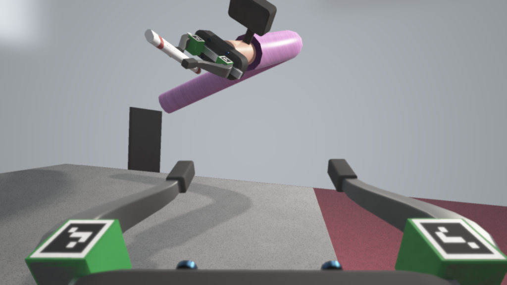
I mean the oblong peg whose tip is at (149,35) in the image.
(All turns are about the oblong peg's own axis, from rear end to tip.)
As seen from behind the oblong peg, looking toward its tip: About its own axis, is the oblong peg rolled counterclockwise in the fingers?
Yes
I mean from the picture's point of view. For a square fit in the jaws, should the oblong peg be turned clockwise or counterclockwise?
Counterclockwise
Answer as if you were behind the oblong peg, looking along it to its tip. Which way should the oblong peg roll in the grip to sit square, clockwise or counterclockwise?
Clockwise
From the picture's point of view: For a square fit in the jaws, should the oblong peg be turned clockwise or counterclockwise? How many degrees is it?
Counterclockwise, 23°
